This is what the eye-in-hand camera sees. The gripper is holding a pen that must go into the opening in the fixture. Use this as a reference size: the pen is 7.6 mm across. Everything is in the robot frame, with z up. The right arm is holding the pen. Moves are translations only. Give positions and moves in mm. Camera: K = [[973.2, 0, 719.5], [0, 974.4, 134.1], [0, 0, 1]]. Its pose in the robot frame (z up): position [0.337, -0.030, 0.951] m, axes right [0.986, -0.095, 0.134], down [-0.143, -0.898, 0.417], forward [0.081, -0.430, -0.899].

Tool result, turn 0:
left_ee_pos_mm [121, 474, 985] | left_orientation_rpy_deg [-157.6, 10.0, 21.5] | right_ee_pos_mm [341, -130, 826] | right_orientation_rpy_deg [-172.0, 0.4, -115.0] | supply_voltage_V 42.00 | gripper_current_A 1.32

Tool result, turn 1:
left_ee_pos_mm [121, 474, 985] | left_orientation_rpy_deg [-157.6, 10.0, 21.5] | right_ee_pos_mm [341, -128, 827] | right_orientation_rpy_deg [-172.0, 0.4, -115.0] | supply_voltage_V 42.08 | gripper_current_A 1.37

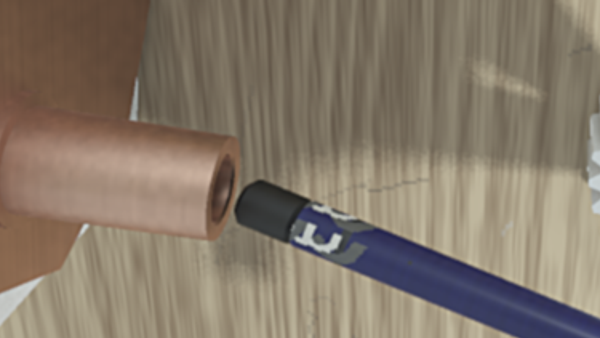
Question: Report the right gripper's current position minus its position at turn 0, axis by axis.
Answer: [0, 2, 1]

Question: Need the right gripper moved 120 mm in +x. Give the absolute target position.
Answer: [461, -128, 827]

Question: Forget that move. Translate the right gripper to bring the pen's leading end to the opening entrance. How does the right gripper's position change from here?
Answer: [-1, 4, 3]
